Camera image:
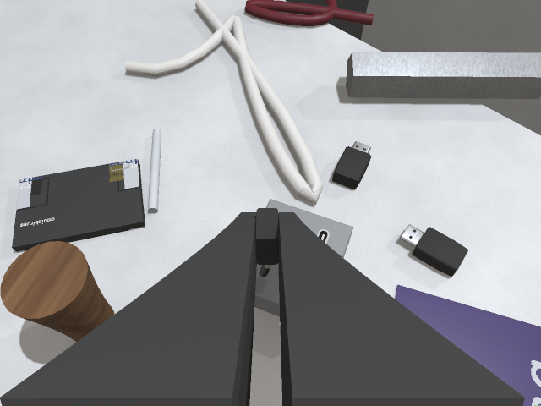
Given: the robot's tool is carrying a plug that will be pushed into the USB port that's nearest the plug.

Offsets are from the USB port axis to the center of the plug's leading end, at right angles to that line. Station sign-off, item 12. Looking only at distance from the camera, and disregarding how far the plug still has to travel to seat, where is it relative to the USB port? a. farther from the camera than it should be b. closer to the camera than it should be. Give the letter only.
a
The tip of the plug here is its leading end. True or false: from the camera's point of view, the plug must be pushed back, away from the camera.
False
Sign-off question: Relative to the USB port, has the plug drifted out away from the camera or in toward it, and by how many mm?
Out away from the camera, 1 mm
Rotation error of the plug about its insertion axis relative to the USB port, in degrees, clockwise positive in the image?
-22.4
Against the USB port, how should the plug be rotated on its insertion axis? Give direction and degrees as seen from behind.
Clockwise 22.4°
